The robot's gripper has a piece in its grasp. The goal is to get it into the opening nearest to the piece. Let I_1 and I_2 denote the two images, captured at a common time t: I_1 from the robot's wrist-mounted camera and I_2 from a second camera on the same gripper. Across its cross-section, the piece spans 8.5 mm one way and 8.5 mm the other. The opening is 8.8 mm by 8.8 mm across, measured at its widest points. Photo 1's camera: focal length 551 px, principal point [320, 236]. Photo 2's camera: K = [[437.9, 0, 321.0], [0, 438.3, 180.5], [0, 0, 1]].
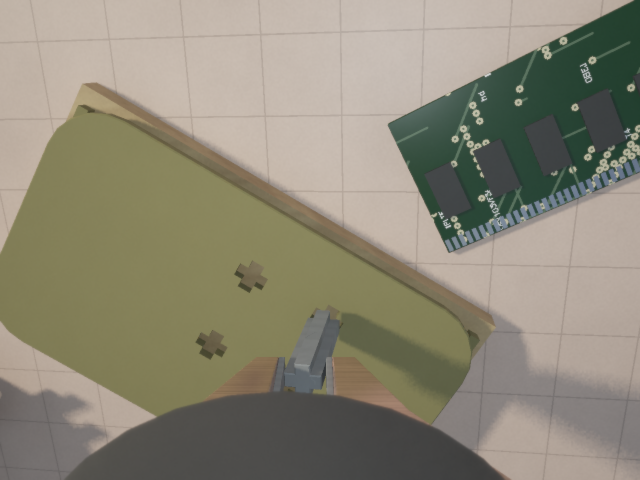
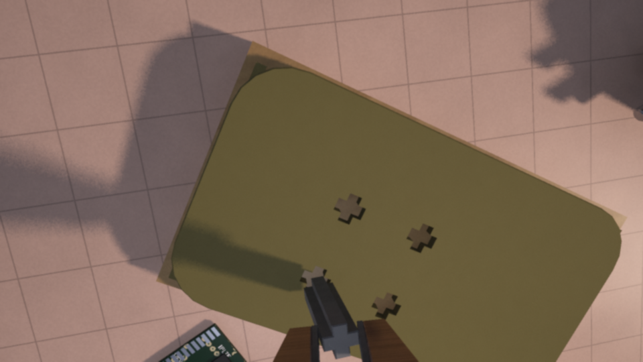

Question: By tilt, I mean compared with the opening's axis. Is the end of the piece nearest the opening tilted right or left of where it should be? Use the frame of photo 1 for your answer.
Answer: right

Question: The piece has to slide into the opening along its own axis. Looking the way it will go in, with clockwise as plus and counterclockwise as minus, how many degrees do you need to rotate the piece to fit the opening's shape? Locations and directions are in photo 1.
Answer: +30°

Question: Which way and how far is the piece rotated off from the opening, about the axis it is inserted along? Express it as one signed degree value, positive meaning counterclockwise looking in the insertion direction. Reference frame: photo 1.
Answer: +30°

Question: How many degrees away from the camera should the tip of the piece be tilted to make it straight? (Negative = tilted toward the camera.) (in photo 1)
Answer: 5°

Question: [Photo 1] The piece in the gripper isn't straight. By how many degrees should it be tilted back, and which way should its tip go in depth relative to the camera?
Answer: 5°, tip away from the camera

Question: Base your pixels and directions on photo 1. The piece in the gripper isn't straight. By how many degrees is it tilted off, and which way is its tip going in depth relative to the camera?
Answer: 5°, tip toward the camera

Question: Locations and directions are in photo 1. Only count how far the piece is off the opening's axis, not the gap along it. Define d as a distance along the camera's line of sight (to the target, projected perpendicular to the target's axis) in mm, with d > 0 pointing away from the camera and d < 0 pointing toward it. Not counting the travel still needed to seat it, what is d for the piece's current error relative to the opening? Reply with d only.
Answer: -1
